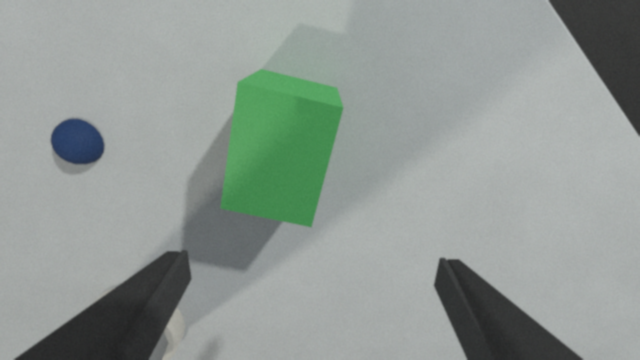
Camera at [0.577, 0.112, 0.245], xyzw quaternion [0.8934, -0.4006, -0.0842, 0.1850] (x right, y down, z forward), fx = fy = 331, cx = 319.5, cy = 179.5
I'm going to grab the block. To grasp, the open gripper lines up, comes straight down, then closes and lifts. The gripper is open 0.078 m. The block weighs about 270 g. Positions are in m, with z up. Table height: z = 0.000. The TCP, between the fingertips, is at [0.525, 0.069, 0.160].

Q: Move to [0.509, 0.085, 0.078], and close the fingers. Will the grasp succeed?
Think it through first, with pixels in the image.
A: Open fingertips: [203, 171] and [346, 175]
Their height above the table: 0.078 m
Way in: clear.
Between the pads: nothing. They close 0.005 m short of it.
Answer: No

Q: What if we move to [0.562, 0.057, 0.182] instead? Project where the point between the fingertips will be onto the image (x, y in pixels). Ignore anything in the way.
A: [455, 261]

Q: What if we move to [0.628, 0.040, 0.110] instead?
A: [549, 64]

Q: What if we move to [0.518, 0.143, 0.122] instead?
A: [150, 103]

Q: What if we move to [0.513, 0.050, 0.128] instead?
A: [330, 261]

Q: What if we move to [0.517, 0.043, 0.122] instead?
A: [345, 255]

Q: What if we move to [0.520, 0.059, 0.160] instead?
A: [324, 293]

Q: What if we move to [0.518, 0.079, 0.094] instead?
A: [290, 181]

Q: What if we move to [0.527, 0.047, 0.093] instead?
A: [350, 205]
